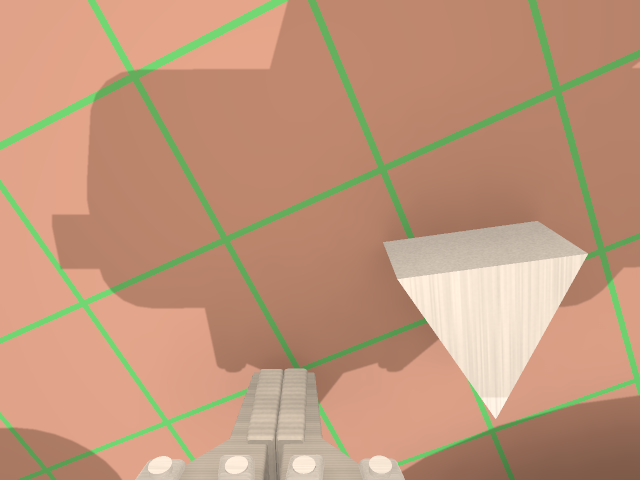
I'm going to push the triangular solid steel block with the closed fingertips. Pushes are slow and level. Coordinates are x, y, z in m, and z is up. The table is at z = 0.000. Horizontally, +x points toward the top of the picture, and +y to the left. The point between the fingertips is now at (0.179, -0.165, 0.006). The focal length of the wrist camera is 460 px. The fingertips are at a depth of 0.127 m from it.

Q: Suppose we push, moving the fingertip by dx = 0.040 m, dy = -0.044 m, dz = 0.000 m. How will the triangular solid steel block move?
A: It slides, and turns clockwise by about 35° (seen from above).
